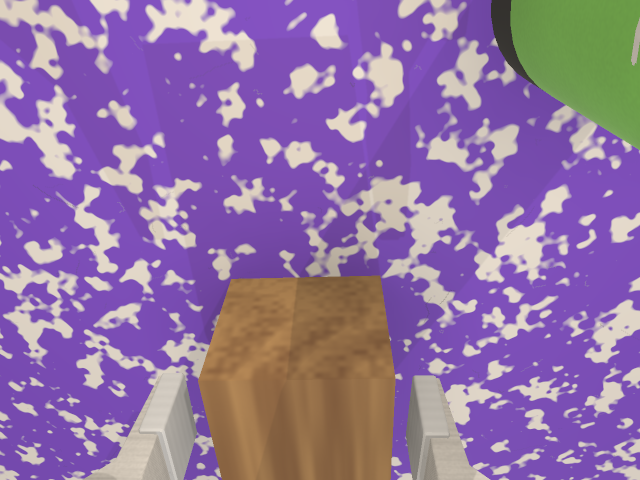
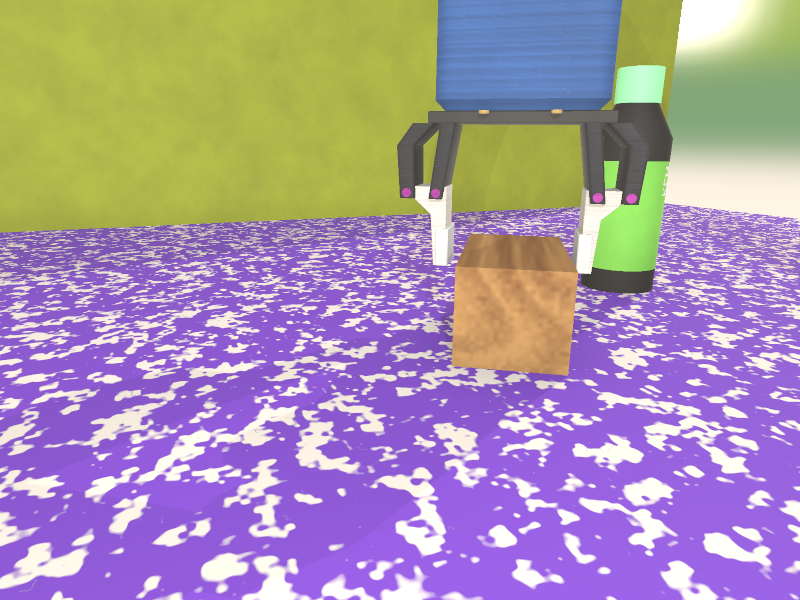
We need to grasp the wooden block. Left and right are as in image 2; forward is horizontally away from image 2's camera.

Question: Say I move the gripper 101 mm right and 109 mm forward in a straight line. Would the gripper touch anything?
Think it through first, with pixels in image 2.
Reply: Path of the gripper's tip: (510, 264) to (620, 234)
Height above the table: 32 mm to 32 mm
After 18 mm, a finger hits the wooden block at (470, 253).
Answer: Yes
